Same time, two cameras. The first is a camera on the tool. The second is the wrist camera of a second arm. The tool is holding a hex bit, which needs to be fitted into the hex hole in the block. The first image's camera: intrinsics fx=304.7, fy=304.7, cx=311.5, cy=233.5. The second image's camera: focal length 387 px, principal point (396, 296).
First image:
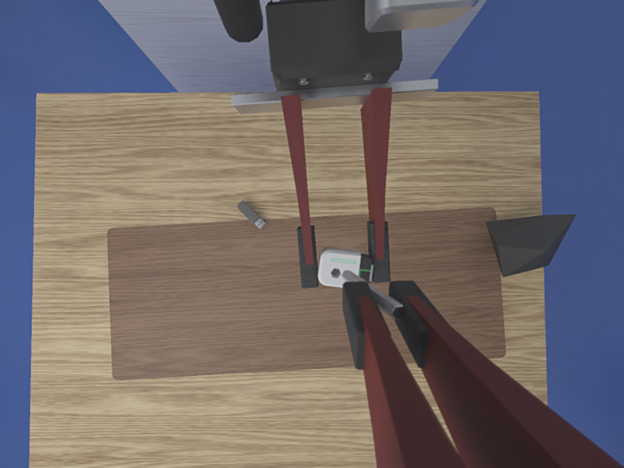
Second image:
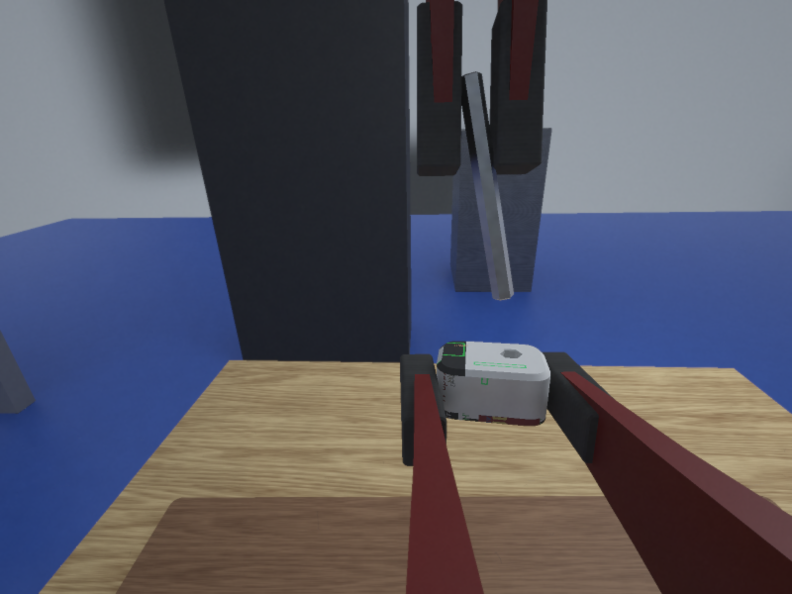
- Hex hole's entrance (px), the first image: (336, 273)
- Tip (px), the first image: (346, 274)
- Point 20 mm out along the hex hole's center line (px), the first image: (339, 280)
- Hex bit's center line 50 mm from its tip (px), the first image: (388, 305)
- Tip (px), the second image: (503, 297)
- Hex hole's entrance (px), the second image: (510, 353)
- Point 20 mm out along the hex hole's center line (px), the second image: (515, 291)
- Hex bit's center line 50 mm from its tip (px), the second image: (474, 109)
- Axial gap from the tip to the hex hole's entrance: 19 mm
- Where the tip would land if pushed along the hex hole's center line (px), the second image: (499, 357)
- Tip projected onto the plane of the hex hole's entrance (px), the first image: (342, 268)
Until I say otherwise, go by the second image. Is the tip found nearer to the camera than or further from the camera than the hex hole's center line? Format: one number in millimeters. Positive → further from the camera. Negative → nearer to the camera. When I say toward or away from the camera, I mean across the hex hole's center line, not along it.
-4
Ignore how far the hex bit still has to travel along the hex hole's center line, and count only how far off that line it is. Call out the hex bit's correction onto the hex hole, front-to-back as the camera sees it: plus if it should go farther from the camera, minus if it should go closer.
+4 mm
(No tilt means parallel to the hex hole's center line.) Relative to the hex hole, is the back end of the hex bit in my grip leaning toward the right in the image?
No
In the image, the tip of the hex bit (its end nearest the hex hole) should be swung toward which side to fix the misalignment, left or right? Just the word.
left
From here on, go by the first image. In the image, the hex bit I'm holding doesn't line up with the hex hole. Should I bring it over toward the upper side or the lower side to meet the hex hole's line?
lower
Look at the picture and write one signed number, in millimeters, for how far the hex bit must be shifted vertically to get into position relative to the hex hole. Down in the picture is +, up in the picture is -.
+3 mm
